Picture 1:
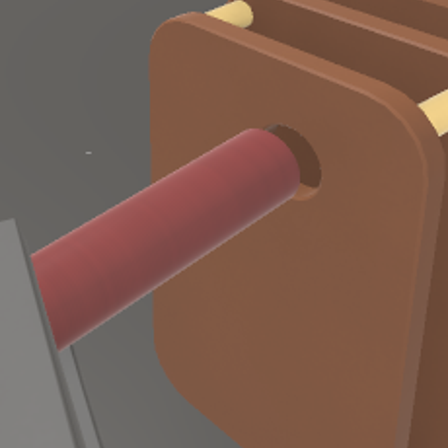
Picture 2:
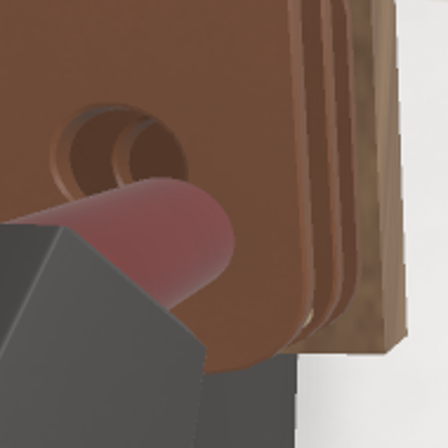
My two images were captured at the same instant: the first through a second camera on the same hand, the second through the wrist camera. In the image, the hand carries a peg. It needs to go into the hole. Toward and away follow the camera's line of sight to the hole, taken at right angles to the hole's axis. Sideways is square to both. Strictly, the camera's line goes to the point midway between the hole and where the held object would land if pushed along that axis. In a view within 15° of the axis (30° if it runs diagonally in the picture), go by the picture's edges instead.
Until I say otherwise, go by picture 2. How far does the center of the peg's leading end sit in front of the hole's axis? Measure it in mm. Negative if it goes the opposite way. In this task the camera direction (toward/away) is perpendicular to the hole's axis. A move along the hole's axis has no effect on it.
7.3
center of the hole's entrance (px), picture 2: [119, 164]
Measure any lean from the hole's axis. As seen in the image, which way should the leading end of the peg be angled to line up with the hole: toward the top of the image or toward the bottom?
bottom
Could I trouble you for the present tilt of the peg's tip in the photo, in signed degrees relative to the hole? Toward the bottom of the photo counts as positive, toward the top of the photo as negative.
-6°
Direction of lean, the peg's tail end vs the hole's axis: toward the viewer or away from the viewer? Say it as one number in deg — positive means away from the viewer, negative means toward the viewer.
-1
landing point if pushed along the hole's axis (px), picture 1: [324, 134]
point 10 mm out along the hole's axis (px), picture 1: [240, 185]
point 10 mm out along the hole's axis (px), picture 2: [81, 162]
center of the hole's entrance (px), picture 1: [287, 161]
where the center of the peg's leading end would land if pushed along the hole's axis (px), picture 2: [208, 228]
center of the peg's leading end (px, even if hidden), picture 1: [272, 160]
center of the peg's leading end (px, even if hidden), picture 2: [175, 232]
